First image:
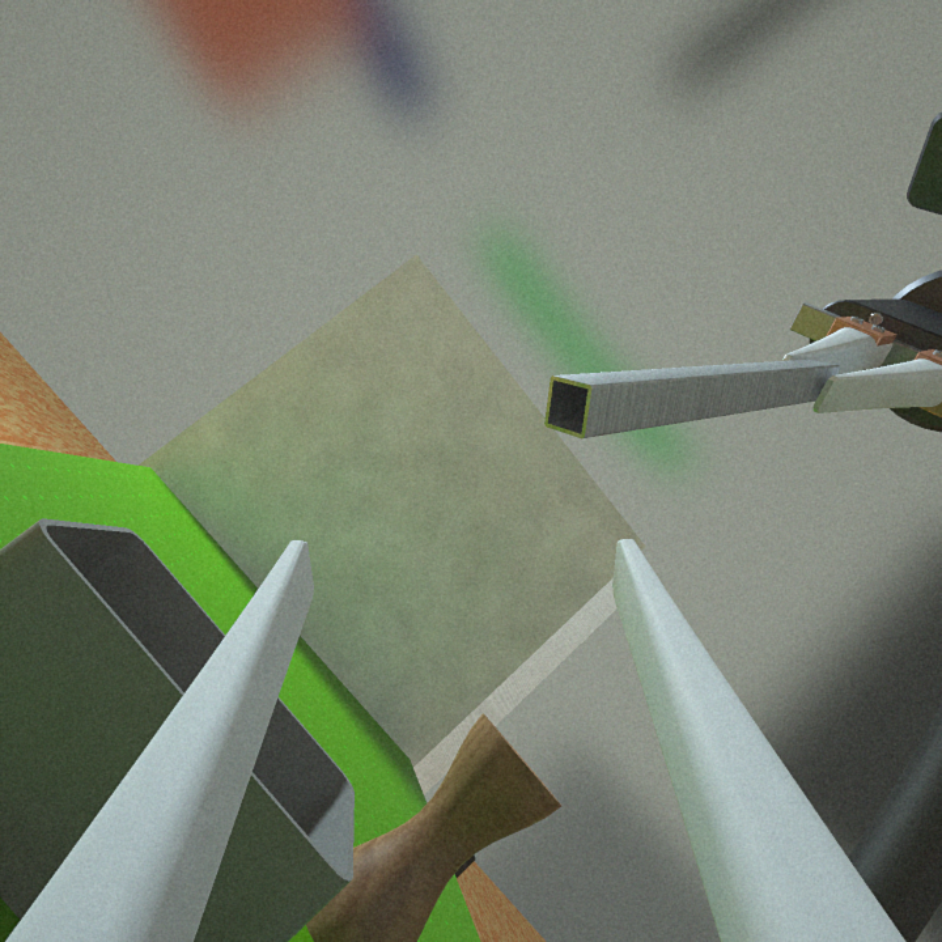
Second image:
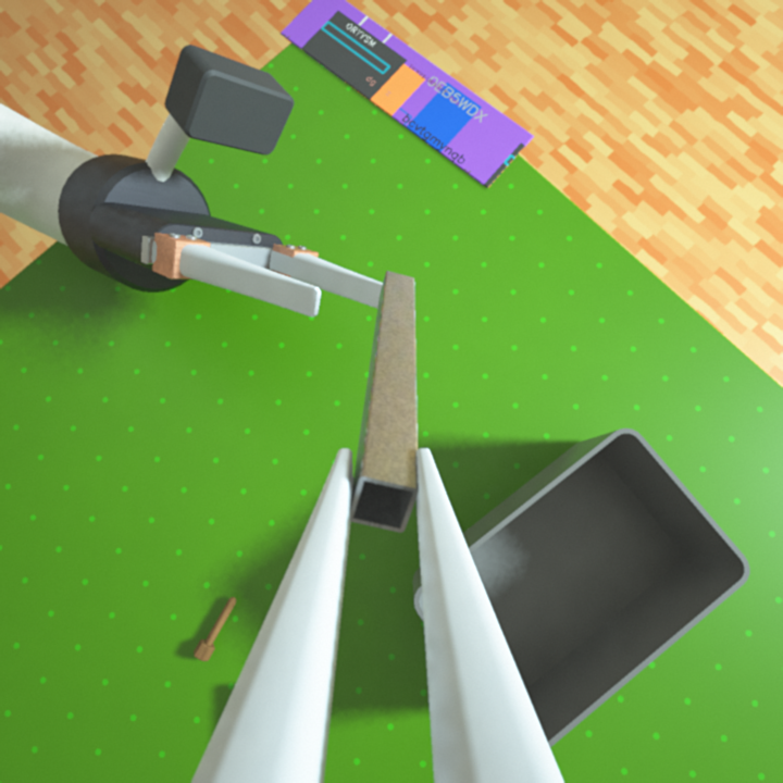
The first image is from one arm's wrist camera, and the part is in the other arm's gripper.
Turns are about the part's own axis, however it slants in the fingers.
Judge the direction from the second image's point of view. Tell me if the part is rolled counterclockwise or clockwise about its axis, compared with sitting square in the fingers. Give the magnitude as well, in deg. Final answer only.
15° clockwise
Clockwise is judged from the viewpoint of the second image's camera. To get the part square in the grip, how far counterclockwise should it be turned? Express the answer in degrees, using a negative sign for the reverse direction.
15
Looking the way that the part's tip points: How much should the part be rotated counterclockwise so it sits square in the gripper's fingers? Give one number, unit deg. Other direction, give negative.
15
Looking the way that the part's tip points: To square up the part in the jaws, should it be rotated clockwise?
No
